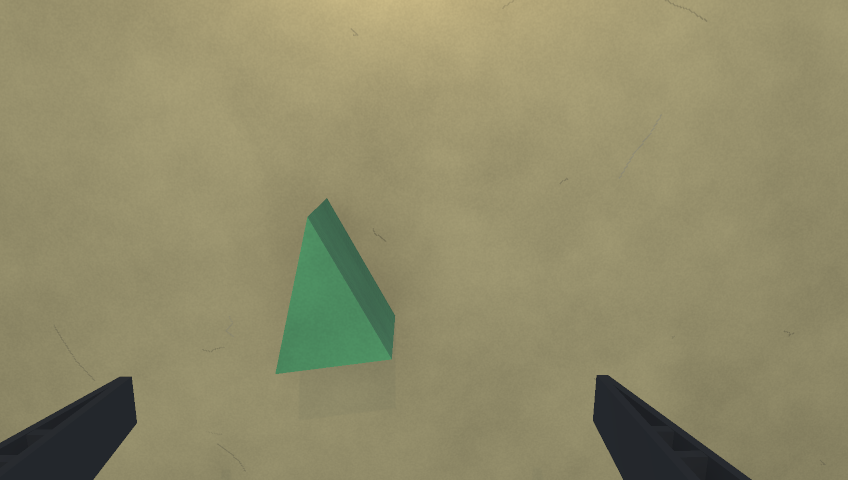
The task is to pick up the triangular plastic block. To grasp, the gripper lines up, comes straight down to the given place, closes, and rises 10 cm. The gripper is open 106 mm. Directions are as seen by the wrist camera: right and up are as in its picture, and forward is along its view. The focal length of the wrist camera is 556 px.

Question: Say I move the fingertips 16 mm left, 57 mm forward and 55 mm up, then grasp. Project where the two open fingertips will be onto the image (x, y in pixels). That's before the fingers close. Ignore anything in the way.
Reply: [177, 185] and [495, 187]

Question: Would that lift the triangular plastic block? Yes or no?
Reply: Yes

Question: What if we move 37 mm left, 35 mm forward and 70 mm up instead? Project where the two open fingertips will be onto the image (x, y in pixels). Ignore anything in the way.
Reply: [69, 124] and [431, 127]

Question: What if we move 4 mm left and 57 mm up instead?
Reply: [117, 149] and [577, 152]

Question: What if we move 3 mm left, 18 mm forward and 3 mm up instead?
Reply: [159, 366] and [562, 365]

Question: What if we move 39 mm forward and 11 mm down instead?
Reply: [202, 399] and [555, 397]

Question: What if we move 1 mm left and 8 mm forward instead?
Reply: [146, 390] and [579, 389]

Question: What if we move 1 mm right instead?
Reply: [140, 399] and [600, 398]
